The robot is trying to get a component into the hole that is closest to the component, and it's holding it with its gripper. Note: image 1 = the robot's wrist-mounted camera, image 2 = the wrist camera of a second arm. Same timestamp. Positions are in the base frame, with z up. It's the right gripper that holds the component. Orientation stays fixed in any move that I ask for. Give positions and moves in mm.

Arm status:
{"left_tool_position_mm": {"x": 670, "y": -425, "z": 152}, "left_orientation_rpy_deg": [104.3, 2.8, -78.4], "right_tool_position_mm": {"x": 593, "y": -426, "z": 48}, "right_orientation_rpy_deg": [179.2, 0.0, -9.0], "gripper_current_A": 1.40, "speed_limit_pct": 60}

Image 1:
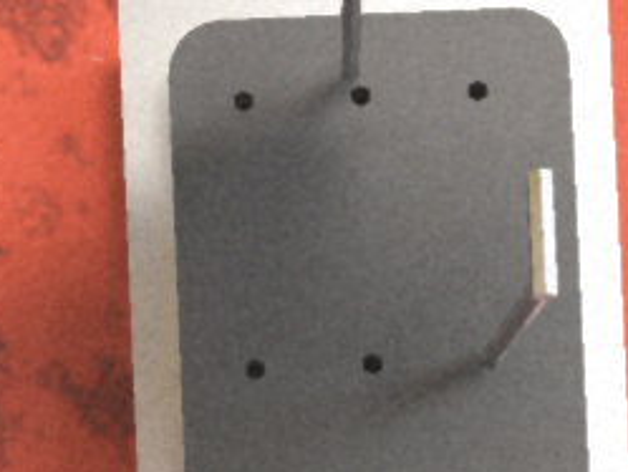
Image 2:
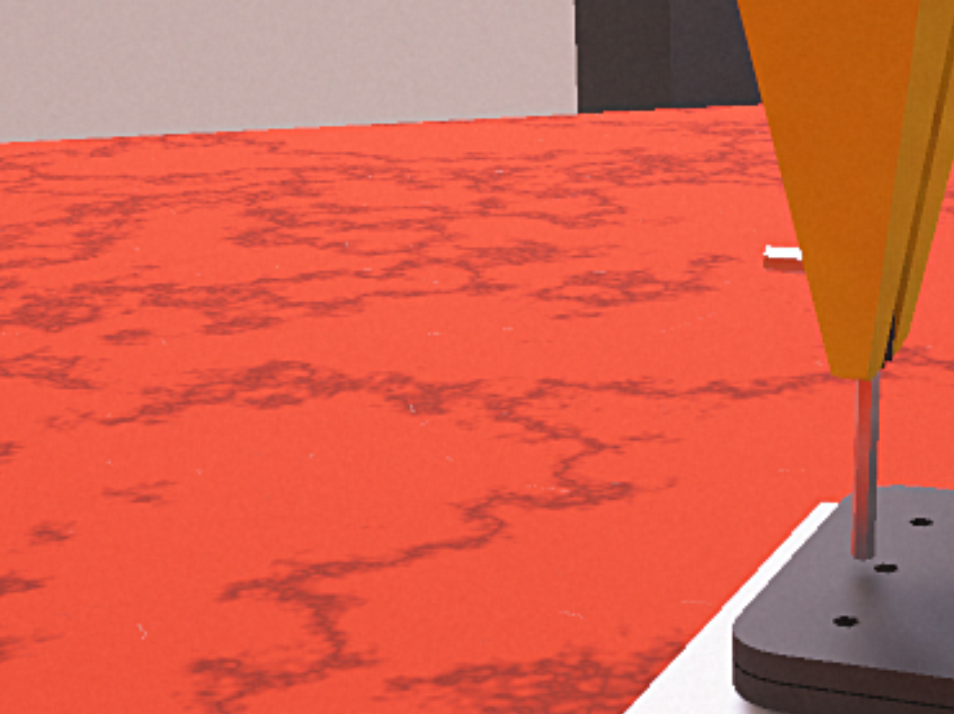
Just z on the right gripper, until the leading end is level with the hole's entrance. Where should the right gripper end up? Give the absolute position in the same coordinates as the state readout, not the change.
{"x": 593, "y": -426, "z": 46}
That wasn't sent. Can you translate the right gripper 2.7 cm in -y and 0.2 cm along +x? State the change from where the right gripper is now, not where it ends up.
{"x": 2, "y": -27, "z": 0}
